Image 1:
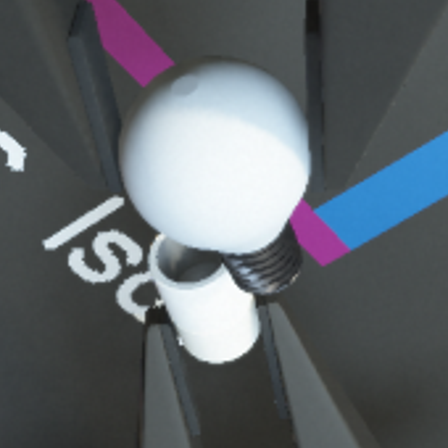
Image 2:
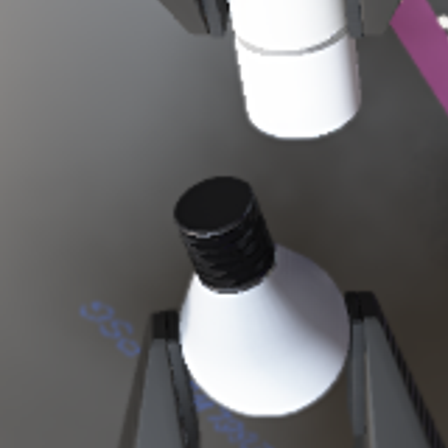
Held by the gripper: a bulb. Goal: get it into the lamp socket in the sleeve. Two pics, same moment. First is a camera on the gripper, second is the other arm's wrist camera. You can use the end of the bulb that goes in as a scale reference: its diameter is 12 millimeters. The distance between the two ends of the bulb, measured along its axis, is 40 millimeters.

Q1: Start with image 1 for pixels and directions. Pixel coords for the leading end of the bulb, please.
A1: x=267, y=265

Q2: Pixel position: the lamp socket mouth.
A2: x=191, y=252

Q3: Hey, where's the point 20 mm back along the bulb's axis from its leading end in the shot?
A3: x=230, y=186

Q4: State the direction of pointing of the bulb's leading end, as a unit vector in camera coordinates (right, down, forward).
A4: [0.20, 0.64, 0.74]

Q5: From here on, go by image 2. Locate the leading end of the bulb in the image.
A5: x=213, y=203

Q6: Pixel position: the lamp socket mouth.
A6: x=305, y=104

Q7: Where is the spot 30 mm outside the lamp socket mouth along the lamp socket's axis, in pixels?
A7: x=329, y=259

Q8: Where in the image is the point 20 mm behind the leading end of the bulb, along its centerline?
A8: x=251, y=299

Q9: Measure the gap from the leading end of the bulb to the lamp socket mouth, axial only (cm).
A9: 0.76

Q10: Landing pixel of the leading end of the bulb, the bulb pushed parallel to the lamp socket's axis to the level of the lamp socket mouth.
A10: x=202, y=159

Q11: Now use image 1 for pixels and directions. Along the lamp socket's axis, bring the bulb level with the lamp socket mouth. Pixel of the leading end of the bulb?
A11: x=274, y=291

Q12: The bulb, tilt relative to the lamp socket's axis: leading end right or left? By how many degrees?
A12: 5.5° right

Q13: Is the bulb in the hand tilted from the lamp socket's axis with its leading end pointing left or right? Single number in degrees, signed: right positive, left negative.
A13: 5.5

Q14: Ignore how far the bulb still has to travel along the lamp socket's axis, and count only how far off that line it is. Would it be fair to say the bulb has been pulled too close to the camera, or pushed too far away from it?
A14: pulled

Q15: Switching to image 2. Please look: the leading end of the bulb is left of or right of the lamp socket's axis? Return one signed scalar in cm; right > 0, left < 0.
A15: -1.50
